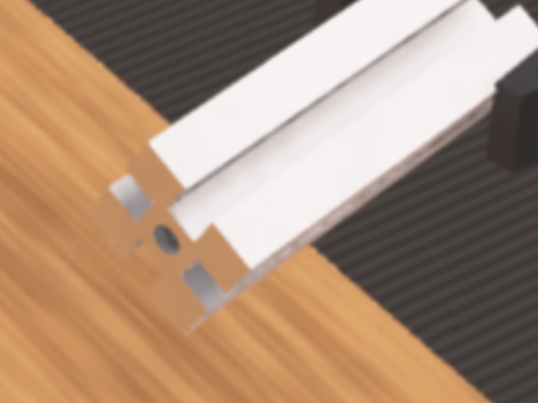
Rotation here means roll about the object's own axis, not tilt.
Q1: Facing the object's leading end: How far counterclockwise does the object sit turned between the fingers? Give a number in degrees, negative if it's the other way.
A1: -30
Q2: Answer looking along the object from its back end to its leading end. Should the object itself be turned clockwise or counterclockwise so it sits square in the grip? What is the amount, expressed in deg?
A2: clockwise, 30°
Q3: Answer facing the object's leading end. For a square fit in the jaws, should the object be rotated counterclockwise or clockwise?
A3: counterclockwise
